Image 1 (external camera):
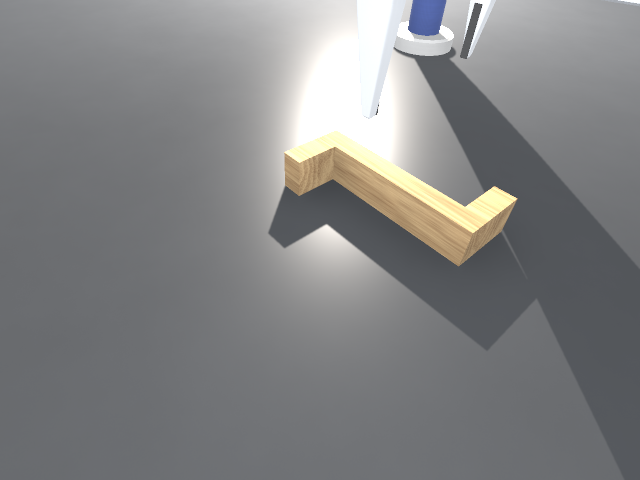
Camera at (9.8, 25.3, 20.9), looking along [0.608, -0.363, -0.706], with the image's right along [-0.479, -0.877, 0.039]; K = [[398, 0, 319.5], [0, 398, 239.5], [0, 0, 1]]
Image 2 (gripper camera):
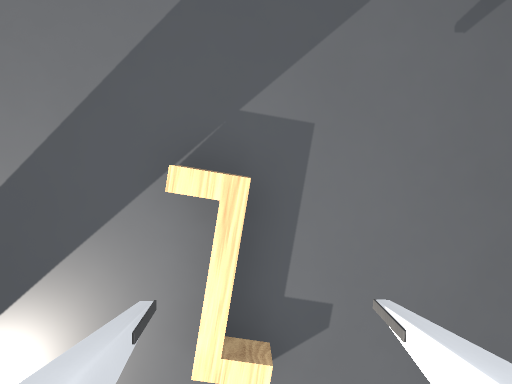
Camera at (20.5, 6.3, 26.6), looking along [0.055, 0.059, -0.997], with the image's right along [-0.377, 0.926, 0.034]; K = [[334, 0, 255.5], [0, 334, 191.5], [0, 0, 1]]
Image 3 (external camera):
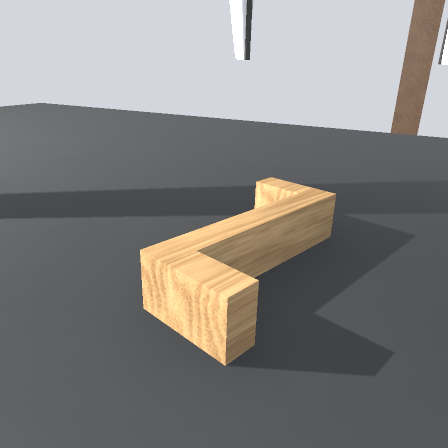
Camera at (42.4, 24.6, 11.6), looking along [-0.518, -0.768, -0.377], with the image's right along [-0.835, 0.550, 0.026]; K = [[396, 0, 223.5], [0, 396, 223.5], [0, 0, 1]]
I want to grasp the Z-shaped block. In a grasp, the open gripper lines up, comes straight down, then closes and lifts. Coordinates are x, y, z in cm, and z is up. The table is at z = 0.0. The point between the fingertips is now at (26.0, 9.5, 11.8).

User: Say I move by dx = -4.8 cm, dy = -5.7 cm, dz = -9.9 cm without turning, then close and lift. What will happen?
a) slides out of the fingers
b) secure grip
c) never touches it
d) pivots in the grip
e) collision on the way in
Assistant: a
